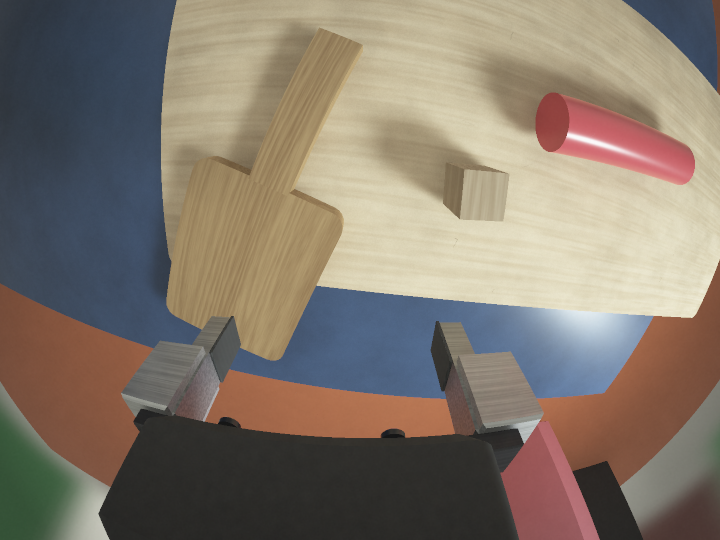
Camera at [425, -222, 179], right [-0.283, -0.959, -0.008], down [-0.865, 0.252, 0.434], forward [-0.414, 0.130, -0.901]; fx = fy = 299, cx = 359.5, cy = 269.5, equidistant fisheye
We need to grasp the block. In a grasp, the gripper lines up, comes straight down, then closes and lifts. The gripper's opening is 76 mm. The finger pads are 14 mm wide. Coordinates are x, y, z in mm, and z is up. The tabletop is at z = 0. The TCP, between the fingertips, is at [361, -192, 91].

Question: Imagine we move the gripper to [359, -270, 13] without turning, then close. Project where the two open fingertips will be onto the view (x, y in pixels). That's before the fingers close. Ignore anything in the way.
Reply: [408, 222] and [522, 228]

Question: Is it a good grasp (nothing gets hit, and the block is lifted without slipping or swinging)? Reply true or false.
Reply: false

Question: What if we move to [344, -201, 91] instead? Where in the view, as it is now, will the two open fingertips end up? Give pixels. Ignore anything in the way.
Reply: [275, 359] and [459, 361]

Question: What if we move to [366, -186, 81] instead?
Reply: [230, 309] and [413, 314]
